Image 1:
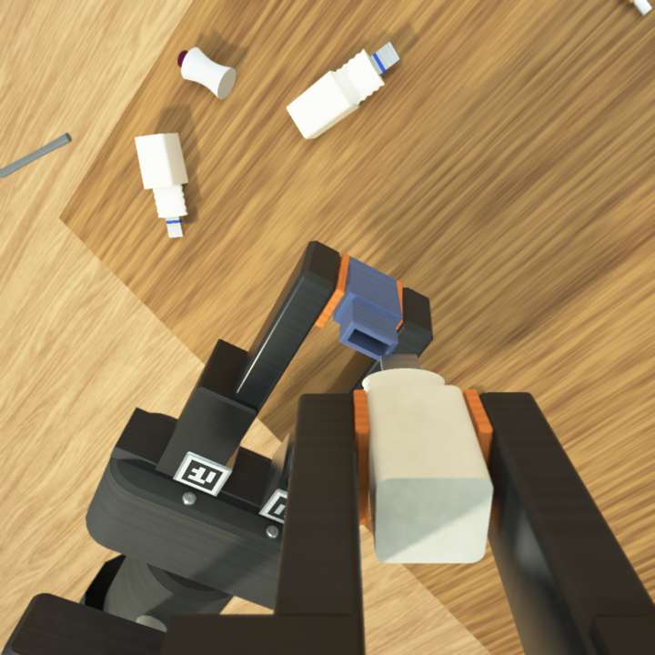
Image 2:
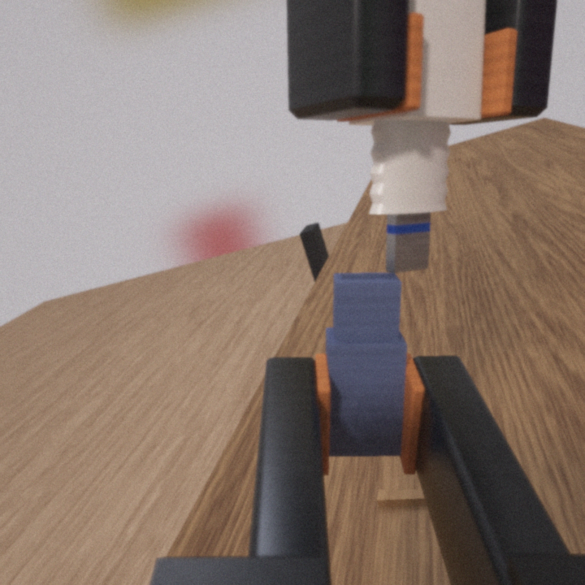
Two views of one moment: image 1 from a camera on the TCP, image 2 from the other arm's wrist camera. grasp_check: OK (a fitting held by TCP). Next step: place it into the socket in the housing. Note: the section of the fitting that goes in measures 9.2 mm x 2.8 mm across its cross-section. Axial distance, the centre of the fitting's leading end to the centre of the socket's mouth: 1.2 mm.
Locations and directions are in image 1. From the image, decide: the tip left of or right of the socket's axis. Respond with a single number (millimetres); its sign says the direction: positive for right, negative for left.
7

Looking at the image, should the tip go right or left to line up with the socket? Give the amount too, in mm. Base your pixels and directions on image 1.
left, 7 mm

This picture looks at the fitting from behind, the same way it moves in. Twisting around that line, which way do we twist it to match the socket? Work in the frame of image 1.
Clockwise.

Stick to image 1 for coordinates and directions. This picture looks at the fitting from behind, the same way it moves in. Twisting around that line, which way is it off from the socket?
Counterclockwise.

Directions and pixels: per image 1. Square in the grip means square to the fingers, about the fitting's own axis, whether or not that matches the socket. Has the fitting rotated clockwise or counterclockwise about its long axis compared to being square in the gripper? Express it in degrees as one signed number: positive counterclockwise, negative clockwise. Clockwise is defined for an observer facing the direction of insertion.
0

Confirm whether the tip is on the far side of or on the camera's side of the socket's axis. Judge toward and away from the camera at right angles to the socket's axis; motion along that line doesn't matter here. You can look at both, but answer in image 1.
far side

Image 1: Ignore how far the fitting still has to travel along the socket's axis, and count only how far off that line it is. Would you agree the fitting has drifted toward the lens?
No

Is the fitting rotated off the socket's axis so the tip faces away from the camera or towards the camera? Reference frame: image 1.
away

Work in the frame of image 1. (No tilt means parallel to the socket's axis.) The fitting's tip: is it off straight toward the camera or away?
Away, by 3°.

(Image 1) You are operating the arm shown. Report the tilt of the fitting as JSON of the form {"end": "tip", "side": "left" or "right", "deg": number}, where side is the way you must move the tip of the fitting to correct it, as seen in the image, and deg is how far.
{"end": "tip", "side": "right", "deg": 2}

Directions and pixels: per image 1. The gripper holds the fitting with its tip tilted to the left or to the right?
The tip is tilted to the left.
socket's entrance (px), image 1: x=368, y=343
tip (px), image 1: x=398, y=358
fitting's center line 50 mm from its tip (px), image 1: x=425, y=491
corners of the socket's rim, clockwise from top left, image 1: x=354, y=328, x=390, y=345, x=382, y=357, x=347, y=340
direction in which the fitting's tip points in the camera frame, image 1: [0.02, -0.42, 0.91]
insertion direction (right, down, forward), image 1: [0.04, -0.47, 0.88]
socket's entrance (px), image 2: x=366, y=276
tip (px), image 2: x=407, y=270
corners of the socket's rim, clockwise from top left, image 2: x=340, y=274, x=389, y=273, x=393, y=278, x=342, y=279
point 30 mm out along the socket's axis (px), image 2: x=371, y=126
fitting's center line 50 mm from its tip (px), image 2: x=416, y=7
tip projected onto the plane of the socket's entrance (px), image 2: x=406, y=275
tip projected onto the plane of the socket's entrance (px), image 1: x=398, y=356
